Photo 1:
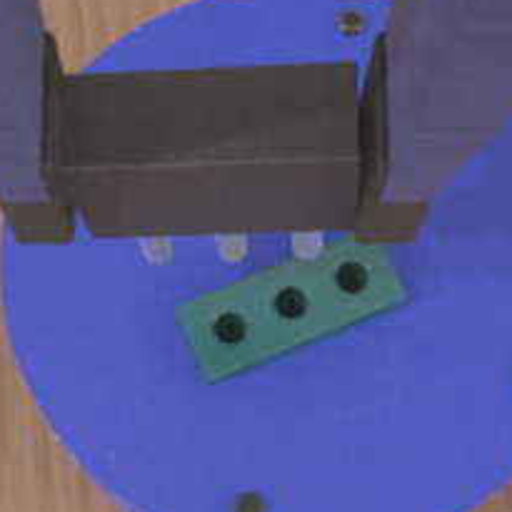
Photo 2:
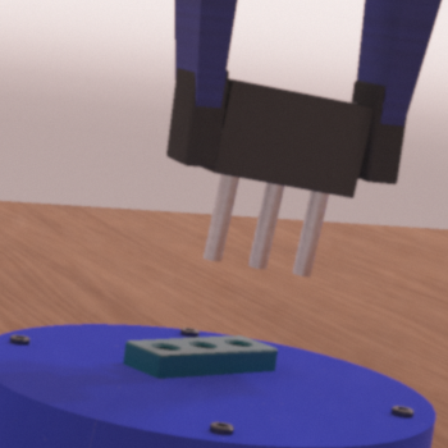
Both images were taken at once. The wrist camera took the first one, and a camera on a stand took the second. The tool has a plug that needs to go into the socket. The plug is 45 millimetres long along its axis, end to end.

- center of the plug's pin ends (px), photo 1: (232, 248)
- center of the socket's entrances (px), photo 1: (291, 300)
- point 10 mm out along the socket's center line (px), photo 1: (295, 281)
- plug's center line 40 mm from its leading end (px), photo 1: (210, 133)
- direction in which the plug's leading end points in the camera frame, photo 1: [0.09, 0.18, 0.98]
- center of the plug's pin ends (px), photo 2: (257, 267)
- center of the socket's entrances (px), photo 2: (203, 344)
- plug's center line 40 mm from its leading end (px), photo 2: (291, 110)
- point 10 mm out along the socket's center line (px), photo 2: (208, 306)
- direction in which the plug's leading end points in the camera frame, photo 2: [-0.19, 0.97, 0.14]
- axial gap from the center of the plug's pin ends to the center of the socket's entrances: 21.2 mm
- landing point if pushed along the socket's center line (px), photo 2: (246, 349)
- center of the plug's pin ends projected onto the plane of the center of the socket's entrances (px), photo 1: (230, 292)
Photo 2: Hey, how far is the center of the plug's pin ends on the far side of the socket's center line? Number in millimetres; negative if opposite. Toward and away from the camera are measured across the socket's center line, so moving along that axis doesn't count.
+2.0
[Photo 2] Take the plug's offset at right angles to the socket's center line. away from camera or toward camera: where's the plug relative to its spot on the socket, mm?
away from camera, 2.0 mm
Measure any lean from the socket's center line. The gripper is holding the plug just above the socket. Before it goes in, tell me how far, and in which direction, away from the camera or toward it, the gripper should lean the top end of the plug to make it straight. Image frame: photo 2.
2 degrees, toward the camera
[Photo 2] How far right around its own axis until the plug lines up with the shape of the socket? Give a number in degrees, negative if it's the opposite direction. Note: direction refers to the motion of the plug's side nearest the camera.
+24
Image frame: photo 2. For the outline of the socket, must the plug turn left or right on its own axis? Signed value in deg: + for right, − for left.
+24
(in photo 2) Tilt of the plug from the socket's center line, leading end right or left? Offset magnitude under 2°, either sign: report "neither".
left
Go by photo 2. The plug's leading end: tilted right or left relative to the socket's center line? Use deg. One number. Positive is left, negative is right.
+5
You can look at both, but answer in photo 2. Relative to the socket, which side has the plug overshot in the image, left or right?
Right
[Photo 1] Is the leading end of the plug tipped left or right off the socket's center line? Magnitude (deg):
right, 5°
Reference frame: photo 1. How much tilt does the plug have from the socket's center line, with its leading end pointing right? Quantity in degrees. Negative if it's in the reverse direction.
+5
